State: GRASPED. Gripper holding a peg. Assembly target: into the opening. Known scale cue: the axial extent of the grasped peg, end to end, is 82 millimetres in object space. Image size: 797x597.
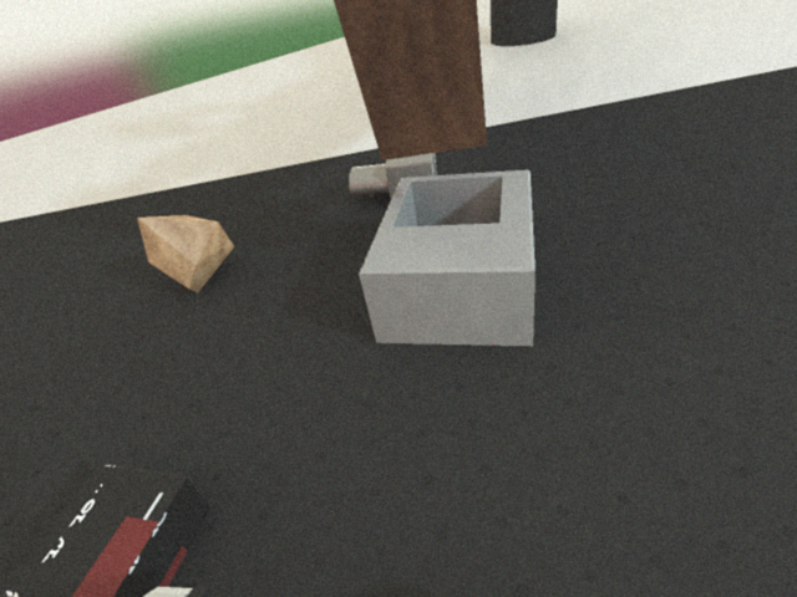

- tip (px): (433, 121)
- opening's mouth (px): (450, 200)
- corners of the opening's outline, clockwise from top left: (410, 181), (502, 176), (499, 223), (392, 227)
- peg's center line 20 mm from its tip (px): (423, 63)
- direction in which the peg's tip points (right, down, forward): [0.20, 0.56, 0.80]
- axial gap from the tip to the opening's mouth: 26.9 mm
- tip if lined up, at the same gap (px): (443, 125)
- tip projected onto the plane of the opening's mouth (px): (441, 194)

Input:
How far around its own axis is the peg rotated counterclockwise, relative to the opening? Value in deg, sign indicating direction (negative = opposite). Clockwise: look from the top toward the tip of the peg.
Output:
+5.8

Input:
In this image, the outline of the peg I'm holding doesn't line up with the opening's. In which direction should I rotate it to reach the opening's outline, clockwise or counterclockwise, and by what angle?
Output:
Clockwise, 5.8°.

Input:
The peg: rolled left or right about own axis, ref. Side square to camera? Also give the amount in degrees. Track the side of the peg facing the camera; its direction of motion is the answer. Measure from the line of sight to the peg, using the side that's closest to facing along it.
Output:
5.8° left

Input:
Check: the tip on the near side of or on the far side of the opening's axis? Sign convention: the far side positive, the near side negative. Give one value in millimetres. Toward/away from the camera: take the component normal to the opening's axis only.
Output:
+5.4

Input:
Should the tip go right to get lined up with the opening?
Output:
yes

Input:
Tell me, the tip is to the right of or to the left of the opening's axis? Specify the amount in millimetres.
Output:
3.2 mm left

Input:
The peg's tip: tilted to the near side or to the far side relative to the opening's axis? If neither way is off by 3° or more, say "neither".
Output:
far side

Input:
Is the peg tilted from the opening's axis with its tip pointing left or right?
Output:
right

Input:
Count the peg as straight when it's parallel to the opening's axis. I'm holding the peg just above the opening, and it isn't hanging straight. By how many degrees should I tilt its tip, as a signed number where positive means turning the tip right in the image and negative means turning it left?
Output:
-3.1°
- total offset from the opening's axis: 6.2 mm
